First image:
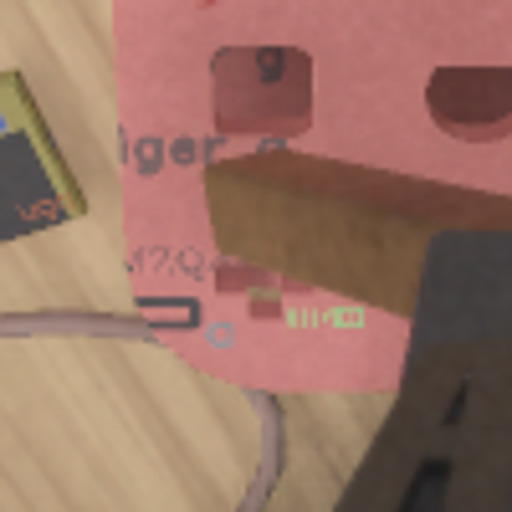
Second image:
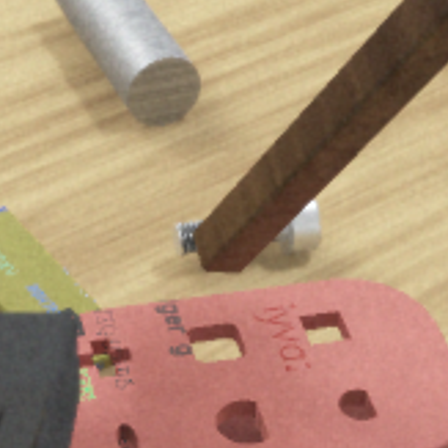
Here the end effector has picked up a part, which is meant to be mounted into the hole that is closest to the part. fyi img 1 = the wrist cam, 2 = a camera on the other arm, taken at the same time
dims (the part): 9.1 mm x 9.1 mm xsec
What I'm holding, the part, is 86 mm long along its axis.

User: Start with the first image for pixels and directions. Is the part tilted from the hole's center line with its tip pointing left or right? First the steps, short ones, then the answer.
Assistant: Tip at [254, 201]
30 mm back along its center line: [380, 236]
If it were straight, that would be at [255, 377]
The difference has a component of 126.1 px right
At about 12.23 px/mm, that's 126.1 / 12.23 = 10.3 mm
Its back end leans asin(10.3 / 30) = 20° that way, so its tip points left
Answer: Left
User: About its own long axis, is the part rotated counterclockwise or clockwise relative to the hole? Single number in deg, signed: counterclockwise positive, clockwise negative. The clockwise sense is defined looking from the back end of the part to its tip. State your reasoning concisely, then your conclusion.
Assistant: Across its tip, its midline runs from [245, 154] to [262, 248]
Matched to the hole, that would run from [250, 153] to [258, 248]
So it's rolled about 6° counterclockwise
Answer: 6
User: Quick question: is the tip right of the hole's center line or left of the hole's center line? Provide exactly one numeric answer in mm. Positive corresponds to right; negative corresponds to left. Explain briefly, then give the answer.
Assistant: Tip at [254, 201], hole at [262, 92]
Gap along the axis ≈ 22.2 mm
Pushed straight in, it lands at [253, 96]
Its miss has a component of 9.3 px left
Scale that way ≈ 9.86 px/mm
Offset = 9.3 / 9.86 = 0.9 mm
Answer: -0.9
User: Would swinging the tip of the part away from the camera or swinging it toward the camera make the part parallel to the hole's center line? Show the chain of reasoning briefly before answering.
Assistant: Tip at [254, 201]
30 mm back along its center line: [380, 236]
If it were straight, that would be at [255, 377]
The difference has a component of 113.7 px toward the camera
At about 10.24 px/mm, that's 113.7 / 10.24 = 11.1 mm
Its back end leans asin(11.1 / 30) = 22° that way, so its tip points away from the camera
Answer: Toward
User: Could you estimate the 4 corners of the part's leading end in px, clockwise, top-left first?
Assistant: [199, 163], [290, 145], [306, 238], [217, 258]
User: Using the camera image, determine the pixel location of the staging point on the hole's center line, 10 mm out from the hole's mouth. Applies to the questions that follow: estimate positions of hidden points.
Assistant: [263, 136]
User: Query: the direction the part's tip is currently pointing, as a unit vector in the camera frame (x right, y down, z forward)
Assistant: [-0.52, -0.15, 0.84]
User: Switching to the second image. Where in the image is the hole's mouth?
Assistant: [216, 342]
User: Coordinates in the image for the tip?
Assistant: [217, 251]
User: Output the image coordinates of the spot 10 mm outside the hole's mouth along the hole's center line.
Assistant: [219, 304]
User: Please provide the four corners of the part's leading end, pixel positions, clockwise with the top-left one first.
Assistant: [191, 229], [232, 232], [243, 273], [202, 271]
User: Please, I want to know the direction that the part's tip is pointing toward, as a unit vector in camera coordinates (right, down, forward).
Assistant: [-0.51, 0.44, 0.74]
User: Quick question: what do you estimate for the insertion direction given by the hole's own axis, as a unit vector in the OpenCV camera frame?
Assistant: [-0.07, 0.72, 0.69]
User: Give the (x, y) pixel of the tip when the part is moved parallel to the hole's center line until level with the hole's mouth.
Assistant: [212, 339]
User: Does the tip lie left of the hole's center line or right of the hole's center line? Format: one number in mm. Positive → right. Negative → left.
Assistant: -0.8
